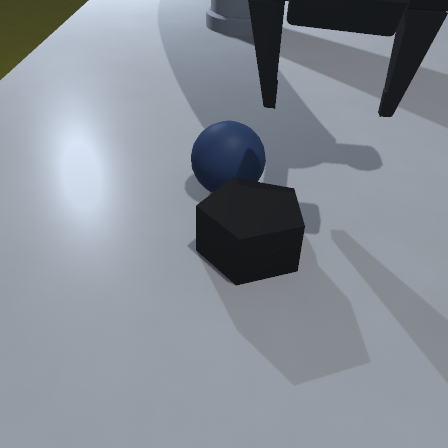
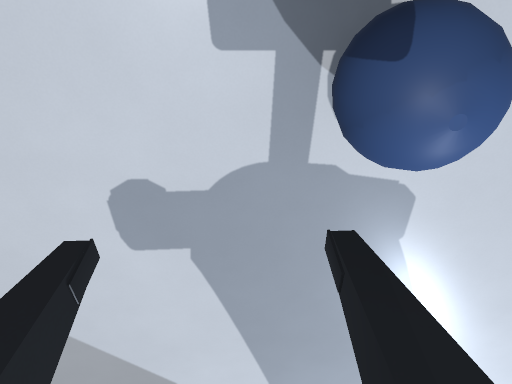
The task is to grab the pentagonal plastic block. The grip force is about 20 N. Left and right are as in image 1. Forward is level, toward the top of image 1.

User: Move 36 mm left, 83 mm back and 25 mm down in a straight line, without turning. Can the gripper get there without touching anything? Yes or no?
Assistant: No
